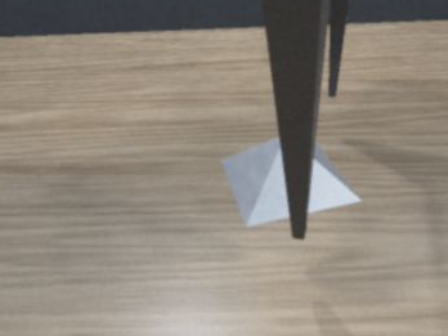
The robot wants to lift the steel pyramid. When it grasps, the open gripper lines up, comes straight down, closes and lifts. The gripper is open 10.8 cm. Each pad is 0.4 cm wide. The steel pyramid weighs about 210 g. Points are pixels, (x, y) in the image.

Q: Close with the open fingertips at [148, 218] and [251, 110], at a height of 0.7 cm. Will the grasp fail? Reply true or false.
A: true
